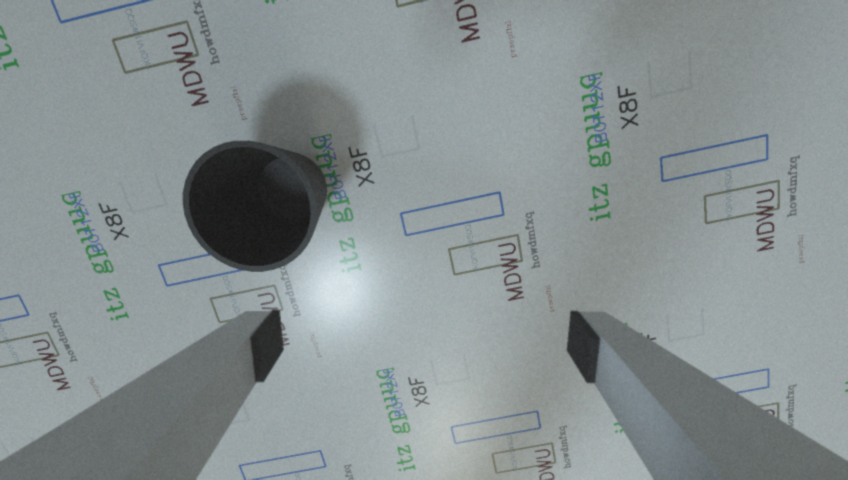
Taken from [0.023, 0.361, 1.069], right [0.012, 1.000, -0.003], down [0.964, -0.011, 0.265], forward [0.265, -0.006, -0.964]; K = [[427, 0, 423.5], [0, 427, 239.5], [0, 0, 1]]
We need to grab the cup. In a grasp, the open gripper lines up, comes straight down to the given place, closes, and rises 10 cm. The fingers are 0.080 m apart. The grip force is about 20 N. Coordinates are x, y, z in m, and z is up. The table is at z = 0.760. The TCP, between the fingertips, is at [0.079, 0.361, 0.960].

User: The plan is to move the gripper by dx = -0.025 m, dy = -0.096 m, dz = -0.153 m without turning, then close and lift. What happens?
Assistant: It's held firmly, and lifts cleanly.

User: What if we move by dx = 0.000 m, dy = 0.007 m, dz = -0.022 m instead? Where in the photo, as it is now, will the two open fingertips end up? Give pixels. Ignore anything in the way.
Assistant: [326, 297] and [568, 298]

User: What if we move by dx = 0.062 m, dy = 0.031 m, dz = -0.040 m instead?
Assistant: [403, 419] and [599, 419]

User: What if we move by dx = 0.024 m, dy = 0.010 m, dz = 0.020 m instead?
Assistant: [303, 453] and [625, 454]

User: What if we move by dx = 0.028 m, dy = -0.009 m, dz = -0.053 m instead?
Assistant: [307, 330] and [499, 330]

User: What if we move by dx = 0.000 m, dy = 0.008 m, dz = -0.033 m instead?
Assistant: [335, 286] and [560, 286]

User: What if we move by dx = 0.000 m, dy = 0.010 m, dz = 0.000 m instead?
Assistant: [317, 329] and [603, 330]

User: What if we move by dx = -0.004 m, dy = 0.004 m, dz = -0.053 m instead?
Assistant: [334, 257] and [535, 257]
